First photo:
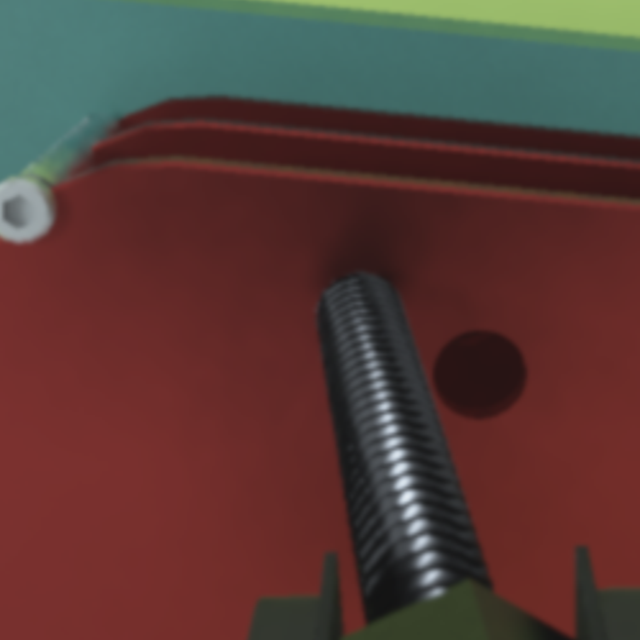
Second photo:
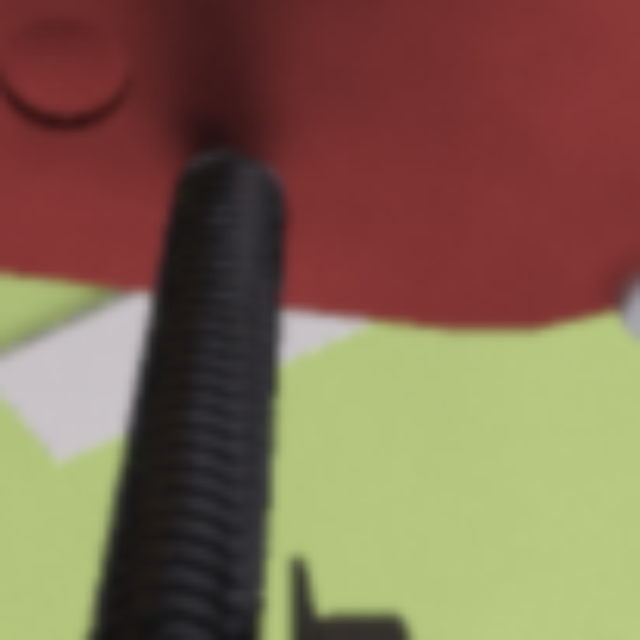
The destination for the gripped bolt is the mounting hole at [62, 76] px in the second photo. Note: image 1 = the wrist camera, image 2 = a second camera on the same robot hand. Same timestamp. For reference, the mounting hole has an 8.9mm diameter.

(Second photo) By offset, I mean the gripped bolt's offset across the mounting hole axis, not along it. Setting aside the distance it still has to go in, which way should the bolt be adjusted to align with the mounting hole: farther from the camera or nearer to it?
Nearer
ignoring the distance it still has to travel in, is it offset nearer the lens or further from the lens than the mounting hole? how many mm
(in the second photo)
further from the lens, 7.6 mm
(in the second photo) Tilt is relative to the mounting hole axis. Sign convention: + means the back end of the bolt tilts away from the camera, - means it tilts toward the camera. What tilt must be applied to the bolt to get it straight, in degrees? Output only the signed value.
+5
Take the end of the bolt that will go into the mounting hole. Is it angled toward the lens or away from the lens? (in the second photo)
Away from the lens
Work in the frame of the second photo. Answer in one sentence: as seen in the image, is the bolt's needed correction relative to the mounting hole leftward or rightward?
Its needed correction is leftward.
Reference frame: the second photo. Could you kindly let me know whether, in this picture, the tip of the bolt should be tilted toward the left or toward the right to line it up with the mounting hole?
The tip should be tilted toward the left.
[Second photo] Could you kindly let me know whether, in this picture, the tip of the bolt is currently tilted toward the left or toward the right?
The tip is tilted toward the right.
